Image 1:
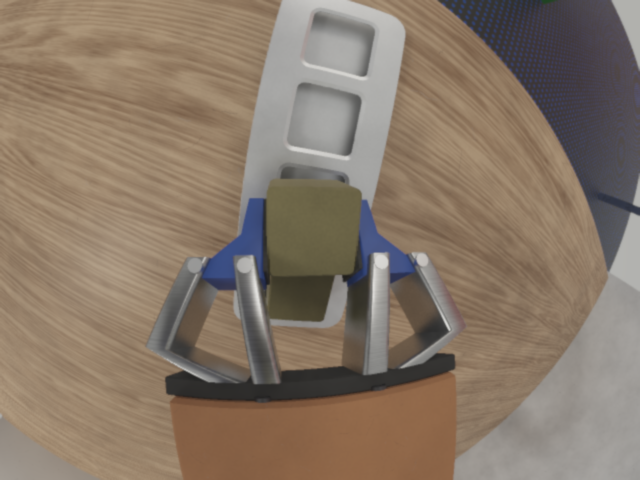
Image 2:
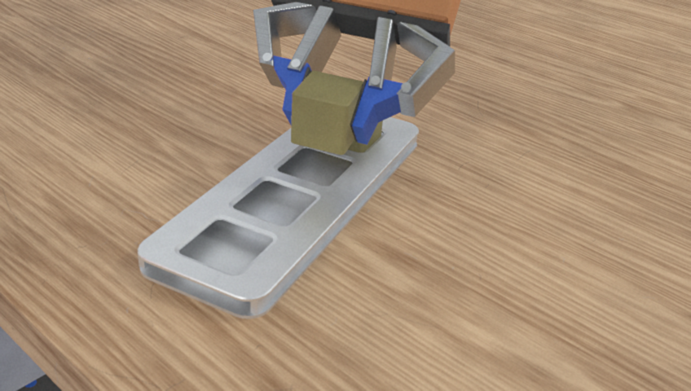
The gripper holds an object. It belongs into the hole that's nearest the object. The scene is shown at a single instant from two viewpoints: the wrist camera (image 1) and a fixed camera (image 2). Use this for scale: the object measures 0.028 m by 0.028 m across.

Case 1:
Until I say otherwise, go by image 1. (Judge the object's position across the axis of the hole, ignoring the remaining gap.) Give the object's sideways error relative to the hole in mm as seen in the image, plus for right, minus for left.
-4 mm
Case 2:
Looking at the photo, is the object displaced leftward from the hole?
Yes
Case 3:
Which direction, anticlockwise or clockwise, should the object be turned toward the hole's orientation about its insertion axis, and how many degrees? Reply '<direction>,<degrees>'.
clockwise,8
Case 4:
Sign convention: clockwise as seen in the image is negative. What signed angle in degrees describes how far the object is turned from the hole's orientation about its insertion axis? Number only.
8
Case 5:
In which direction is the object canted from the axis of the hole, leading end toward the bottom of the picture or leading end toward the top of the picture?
Down
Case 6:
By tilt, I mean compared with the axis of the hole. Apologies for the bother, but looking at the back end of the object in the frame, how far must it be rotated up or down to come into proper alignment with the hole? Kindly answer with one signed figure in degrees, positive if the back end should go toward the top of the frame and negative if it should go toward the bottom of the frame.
-2°
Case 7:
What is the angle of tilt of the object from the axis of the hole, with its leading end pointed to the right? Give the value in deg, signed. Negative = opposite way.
1
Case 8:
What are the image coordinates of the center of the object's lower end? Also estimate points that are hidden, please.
(304, 214)
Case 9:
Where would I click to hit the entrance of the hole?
(309, 203)
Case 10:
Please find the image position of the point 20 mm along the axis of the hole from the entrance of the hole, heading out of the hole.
(316, 214)
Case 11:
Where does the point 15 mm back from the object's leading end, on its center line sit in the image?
(309, 223)
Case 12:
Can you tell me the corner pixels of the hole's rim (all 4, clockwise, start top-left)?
(282, 165), (347, 176), (334, 237), (272, 229)
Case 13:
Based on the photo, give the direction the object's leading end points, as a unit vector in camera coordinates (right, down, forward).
[-0.15, -0.32, 0.94]
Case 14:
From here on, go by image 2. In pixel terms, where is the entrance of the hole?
(315, 164)
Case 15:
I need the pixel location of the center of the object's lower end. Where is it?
(326, 136)
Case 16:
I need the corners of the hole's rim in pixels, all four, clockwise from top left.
(274, 168), (304, 144), (355, 160), (328, 186)
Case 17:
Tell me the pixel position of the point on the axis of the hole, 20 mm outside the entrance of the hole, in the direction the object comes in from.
(317, 129)
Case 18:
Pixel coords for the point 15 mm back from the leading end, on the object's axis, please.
(327, 110)
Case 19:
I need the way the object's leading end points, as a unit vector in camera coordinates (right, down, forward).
[-0.07, 0.81, 0.58]
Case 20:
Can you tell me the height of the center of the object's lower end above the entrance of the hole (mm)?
17
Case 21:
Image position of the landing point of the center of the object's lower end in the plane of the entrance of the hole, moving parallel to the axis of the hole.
(324, 165)
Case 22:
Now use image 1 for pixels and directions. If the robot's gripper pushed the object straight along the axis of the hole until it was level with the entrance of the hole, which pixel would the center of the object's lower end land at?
(300, 204)
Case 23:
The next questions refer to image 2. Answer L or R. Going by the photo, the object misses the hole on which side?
R
